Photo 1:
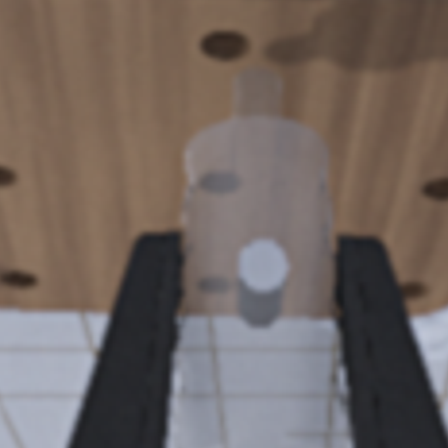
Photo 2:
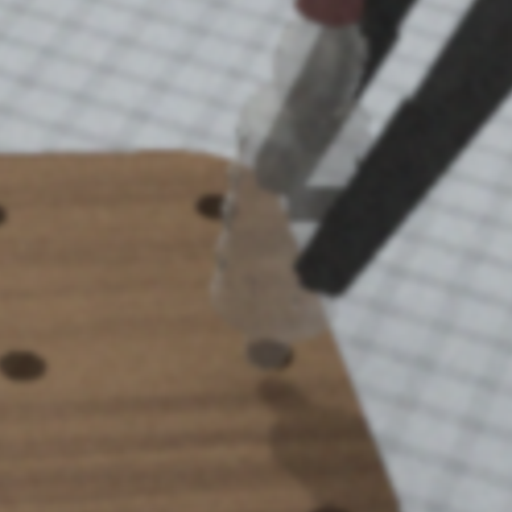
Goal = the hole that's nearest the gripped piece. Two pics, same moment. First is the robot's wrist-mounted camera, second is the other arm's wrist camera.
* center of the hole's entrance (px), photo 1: x=225, y=45
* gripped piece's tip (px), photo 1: x=256, y=80
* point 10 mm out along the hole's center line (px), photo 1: x=222, y=132
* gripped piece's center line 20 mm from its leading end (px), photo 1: x=258, y=278
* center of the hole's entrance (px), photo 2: x=270, y=354
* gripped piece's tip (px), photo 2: x=263, y=357
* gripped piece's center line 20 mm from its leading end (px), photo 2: x=288, y=220
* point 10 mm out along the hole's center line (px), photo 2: x=282, y=287
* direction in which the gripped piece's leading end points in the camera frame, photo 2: [-0.15, 0.72, 0.68]
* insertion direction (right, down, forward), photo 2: [-0.14, 0.73, 0.66]
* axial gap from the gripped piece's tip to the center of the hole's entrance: 0.003 m
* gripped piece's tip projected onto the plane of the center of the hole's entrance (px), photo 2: x=260, y=374
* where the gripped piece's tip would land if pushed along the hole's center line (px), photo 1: x=256, y=58

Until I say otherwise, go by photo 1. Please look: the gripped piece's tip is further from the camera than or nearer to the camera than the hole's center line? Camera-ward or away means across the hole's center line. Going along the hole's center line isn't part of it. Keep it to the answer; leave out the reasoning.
further

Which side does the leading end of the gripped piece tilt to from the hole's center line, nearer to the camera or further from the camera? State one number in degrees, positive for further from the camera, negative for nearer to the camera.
0.0

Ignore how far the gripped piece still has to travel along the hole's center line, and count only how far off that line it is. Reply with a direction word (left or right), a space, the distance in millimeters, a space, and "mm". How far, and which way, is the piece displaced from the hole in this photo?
right 3 mm
